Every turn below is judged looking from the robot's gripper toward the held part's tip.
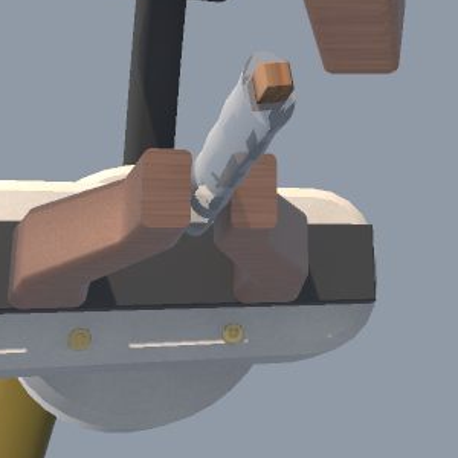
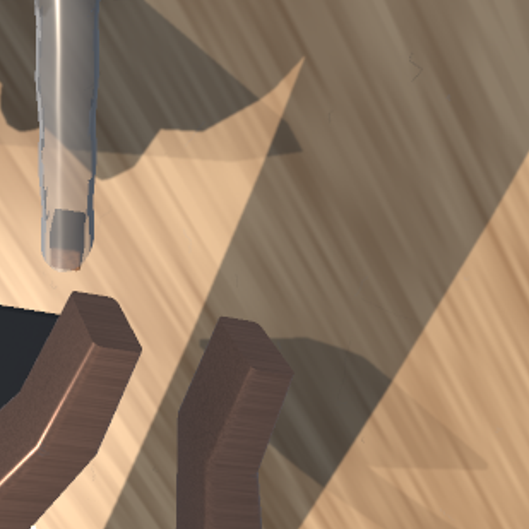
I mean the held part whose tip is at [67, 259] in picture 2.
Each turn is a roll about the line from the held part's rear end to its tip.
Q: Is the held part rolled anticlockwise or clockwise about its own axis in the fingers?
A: clockwise
